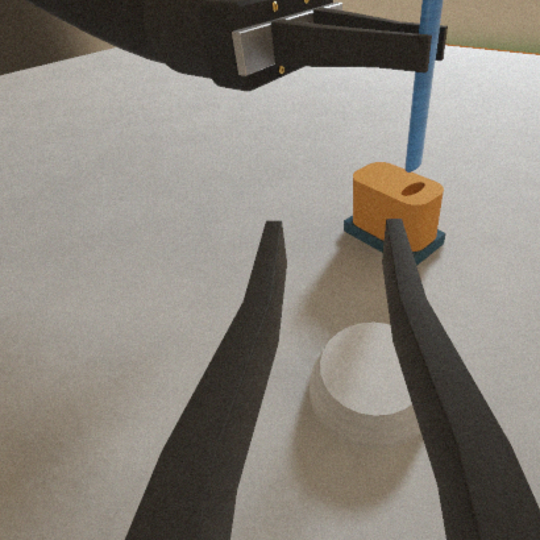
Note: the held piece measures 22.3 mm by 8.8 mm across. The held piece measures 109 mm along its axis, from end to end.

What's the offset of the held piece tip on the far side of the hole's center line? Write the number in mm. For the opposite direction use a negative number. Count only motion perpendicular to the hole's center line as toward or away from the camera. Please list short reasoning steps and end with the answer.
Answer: Bottom at [413, 166], hole at [413, 188]
Gap along the axis ≈ 16.8 mm
Pushed straight in, it lands at [411, 187]
Its miss has a component of 0.7 px to the far side
Scale that way ≈ 0.73 px/mm
Offset = 0.7 / 0.73 = 1.0 mm
Final answer: 1.0
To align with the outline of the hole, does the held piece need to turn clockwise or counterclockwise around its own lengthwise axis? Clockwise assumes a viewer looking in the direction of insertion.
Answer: Clockwise
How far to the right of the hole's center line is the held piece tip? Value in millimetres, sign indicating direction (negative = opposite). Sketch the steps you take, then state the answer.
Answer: Bottom at [413, 166], hole at [413, 188]
Gap along the axis ≈ 16.8 mm
Pushed straight in, it lands at [411, 187]
Its miss has a component of 2.2 px left
Scale that way ≈ 1.45 px/mm
Offset = 2.2 / 1.45 = 1.5 mm
Final answer: -1.5
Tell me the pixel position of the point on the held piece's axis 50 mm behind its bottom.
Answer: [422, 90]
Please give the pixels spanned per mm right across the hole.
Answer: 1.5
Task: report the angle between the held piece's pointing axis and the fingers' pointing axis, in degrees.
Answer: 91°
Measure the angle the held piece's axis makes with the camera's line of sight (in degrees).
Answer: 63°
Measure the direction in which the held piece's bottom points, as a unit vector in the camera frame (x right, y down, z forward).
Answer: [0.01, 0.79, 0.62]
